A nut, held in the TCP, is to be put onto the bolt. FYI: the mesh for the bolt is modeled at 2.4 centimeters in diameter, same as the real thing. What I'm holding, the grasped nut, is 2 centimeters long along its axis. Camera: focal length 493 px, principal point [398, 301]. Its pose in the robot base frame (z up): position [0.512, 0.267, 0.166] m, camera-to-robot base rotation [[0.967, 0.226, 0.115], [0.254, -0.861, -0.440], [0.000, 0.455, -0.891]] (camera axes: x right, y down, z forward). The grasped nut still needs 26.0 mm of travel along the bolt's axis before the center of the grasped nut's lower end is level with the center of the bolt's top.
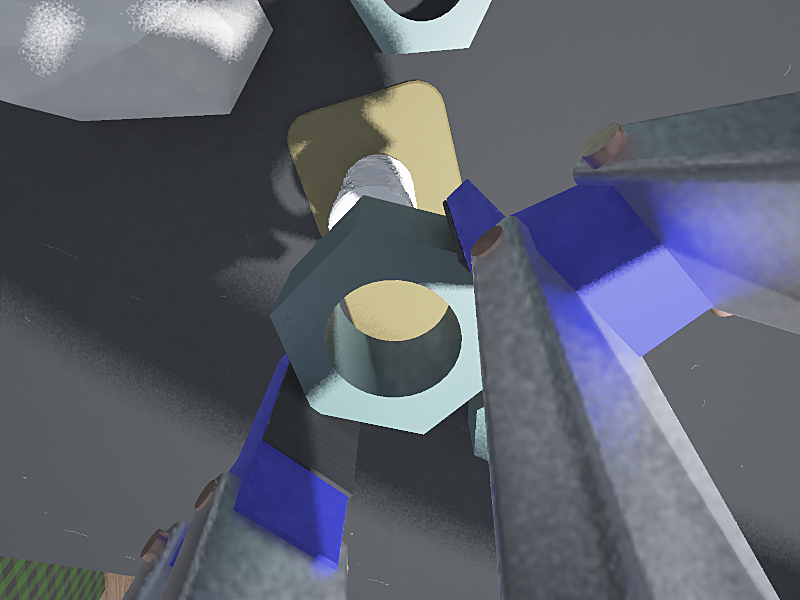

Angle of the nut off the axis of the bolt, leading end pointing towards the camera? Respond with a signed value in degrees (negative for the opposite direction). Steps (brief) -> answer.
Leading end at [394, 292]
20 mm back along its center line: [393, 341]
If it were straight, that would be at [393, 341]
The difference has a component of 0.0 px closer to the camera
At about 4.76 px/mm, that's 0.0 / 4.76 = 0.0 mm
Its rear end leans asin(0.0 / 20) = 0° that way
So: 0
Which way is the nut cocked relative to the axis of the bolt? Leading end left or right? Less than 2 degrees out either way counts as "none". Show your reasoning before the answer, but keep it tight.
Leading end at [394, 292]
20 mm back along its center line: [393, 341]
If it were straight, that would be at [393, 341]
The difference has a component of 0.0 px right
At about 5.56 px/mm, that's 0.0 / 5.56 = 0.0 mm
Its rear end leans asin(0.0 / 20) = 0° that way
So: none
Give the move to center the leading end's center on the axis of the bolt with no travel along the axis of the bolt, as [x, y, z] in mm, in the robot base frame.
[-6.7, 3.5, 0.0]
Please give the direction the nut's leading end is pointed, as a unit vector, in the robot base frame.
[0.00, 0.00, -1.00]
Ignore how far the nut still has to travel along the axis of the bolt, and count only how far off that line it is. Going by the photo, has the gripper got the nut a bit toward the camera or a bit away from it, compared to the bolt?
A bit away from the camera, 4.6 mm.
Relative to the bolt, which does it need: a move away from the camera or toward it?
toward
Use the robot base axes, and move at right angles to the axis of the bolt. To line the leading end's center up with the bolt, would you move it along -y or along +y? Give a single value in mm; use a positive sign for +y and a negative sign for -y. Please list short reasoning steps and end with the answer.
Move right ≈ -6.1 mm, along [0.99, 0.17, 0.00]
Move farther from the camera ≈ -4.6 mm, along [0.17, -0.99, 0.00]
y: -6.1 × 0.17 + -4.6 × -0.99 = 3.5 mm
So: 3.5
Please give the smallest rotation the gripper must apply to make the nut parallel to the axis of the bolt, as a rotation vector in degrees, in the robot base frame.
[0, 0, 0]
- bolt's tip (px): [373, 230]
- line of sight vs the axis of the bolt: 19 degrees
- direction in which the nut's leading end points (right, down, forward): [0.00, -0.45, 0.89]
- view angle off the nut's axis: 26 degrees
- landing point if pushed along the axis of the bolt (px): [394, 249]
